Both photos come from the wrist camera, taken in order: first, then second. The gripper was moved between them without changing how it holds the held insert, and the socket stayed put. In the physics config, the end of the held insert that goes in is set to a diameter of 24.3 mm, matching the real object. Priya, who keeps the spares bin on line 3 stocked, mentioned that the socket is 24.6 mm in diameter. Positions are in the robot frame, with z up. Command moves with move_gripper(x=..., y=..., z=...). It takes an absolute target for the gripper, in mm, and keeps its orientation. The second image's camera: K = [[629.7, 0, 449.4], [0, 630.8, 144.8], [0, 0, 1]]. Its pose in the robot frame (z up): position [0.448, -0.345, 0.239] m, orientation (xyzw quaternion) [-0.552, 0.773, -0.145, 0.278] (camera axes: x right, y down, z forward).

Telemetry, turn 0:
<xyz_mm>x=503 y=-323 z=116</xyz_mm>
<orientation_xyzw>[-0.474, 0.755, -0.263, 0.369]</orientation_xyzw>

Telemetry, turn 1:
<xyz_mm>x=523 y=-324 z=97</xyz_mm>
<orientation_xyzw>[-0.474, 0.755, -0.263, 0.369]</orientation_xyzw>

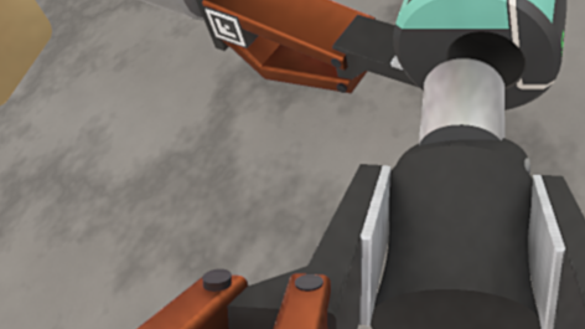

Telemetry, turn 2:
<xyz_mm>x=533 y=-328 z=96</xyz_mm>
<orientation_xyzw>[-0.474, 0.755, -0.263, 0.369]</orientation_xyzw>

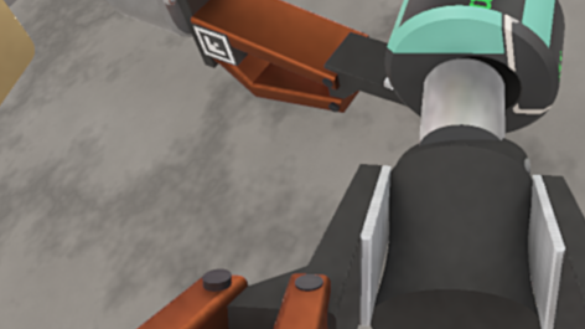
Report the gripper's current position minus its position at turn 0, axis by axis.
x=30 y=-5 z=-20

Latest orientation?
[-0.474, 0.755, -0.263, 0.369]
